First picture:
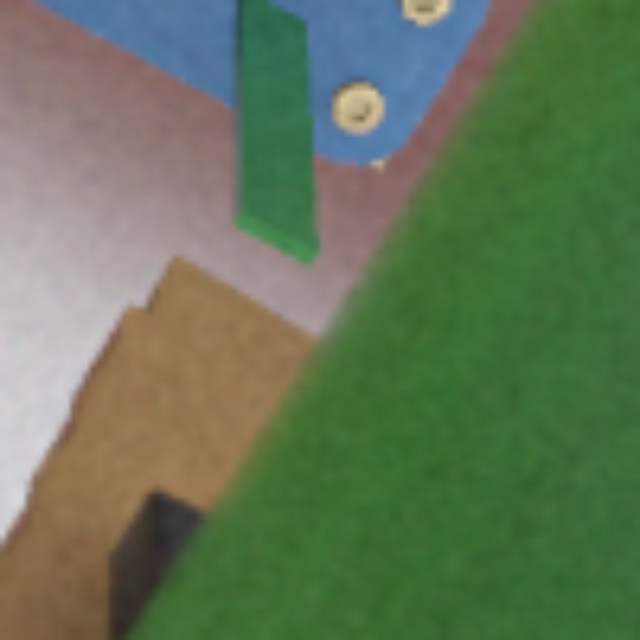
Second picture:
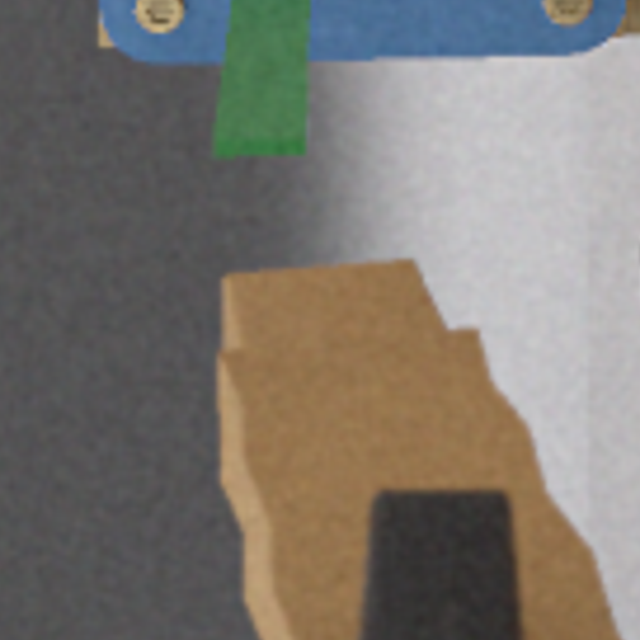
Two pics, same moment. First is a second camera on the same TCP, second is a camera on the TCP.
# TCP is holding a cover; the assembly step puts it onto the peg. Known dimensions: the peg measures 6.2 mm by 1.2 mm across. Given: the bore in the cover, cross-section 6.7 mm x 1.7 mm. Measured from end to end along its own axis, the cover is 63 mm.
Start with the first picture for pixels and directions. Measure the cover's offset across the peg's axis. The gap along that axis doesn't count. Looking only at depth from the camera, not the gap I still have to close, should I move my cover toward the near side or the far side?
Toward the far side.

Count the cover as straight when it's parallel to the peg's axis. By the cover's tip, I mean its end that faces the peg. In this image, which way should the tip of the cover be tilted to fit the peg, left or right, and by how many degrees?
Left, 9 degrees

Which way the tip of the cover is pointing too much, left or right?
It points too much to the right.

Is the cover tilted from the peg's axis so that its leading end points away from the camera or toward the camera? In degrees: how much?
1 degree away

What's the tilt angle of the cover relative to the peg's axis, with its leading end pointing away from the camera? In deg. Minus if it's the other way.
1
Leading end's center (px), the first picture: (229, 335)
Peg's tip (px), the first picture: (276, 239)
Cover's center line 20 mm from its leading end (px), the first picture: (173, 471)
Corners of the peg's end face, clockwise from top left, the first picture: (241, 211), (319, 252), (310, 267), (232, 226)
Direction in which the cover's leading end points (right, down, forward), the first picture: [0.21, -0.48, 0.85]
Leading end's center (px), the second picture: (320, 315)
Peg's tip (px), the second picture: (260, 147)
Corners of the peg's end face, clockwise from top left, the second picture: (213, 139), (306, 137), (306, 154), (213, 156)
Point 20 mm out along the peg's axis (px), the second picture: (249, 284)
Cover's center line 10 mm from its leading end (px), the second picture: (347, 393)
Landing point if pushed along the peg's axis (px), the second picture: (321, 158)
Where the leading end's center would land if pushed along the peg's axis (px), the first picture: (231, 201)

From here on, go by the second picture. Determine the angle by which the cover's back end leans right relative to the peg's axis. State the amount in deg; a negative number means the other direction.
8
